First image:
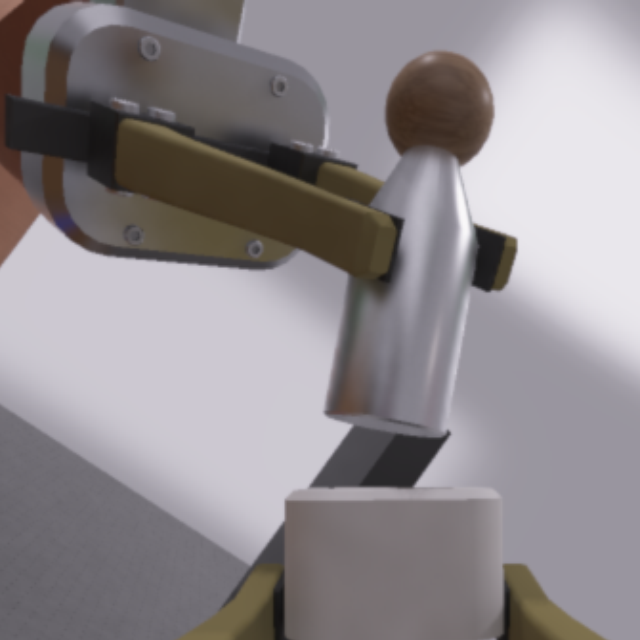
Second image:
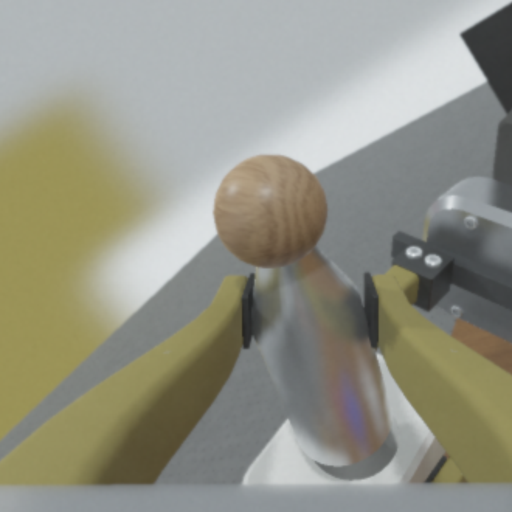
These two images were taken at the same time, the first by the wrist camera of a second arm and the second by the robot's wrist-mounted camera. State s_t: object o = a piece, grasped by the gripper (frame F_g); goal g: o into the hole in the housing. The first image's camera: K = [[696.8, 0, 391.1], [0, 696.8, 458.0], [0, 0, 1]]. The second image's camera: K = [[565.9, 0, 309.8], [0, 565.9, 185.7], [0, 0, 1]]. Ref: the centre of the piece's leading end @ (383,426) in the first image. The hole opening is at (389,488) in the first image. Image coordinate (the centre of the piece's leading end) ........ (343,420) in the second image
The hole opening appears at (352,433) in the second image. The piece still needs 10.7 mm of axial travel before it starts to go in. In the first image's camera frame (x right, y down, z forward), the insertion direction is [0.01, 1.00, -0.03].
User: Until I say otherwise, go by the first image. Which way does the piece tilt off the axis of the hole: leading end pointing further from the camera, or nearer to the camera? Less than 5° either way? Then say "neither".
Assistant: neither
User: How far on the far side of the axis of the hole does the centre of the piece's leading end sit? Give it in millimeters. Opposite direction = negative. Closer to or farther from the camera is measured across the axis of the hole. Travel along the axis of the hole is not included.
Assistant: 3.3
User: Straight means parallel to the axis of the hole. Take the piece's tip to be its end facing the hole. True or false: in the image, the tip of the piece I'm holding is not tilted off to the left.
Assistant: False
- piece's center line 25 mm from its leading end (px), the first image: (408,286)
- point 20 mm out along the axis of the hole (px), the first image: (388,370)
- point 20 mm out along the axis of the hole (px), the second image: (346,383)
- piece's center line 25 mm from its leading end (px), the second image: (315,340)
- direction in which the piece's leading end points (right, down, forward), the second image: [0.25, 0.84, 0.49]
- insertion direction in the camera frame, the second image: [0.11, 0.80, 0.60]
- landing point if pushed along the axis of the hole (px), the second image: (347,446)
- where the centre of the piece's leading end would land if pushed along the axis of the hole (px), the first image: (384,488)
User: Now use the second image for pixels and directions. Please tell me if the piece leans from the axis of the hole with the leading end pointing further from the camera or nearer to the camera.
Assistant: nearer
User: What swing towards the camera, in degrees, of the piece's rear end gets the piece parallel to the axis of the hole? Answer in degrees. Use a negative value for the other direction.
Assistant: 7
